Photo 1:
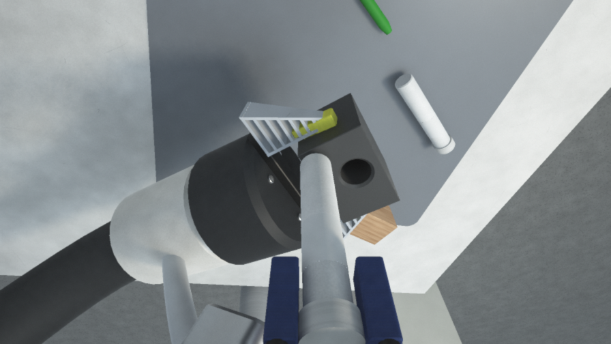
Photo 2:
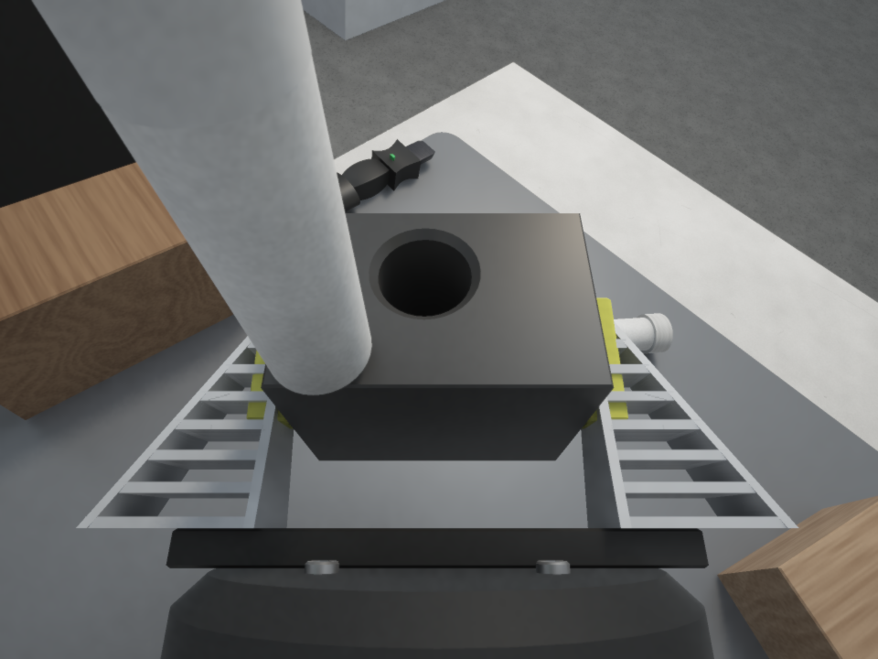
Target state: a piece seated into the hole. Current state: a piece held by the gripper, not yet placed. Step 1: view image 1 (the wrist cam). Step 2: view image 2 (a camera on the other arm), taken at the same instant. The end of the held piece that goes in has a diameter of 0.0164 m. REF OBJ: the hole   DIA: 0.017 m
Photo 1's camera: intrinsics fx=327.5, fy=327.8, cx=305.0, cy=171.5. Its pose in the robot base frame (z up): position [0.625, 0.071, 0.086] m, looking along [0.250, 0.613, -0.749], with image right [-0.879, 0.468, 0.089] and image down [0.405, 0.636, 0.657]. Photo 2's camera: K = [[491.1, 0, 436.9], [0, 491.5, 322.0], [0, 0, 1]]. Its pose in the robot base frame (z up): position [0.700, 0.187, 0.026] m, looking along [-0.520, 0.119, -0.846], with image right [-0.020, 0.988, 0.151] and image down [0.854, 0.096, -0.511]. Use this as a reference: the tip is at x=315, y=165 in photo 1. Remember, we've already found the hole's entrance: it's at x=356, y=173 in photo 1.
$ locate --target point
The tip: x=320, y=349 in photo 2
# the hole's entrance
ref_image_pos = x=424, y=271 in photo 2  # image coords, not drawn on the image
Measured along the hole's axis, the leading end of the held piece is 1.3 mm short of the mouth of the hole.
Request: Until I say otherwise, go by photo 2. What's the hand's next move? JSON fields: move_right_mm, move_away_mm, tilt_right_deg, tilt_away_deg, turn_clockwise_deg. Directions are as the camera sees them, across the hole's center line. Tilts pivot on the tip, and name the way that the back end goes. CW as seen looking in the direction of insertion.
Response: {"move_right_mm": 19.7, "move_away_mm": 12.1, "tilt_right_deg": -1, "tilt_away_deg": -1, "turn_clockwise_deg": 0}

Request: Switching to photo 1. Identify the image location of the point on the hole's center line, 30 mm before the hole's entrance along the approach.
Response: x=364, y=210

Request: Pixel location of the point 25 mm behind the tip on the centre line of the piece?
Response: x=318, y=194

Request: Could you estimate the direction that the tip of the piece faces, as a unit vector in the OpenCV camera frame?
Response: [-0.02, -0.56, 0.83]

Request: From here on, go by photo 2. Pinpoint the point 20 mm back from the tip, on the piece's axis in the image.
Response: x=290, y=274

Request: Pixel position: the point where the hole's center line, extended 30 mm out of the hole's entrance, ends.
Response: x=419, y=130

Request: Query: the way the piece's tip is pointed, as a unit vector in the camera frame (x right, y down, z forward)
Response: [-0.01, 0.52, 0.85]

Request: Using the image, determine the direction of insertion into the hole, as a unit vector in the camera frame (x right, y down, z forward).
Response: [0.00, 0.50, 0.86]

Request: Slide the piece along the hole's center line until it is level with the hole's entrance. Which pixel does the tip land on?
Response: x=322, y=353

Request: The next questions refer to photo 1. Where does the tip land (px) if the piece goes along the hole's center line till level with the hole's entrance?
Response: x=315, y=164
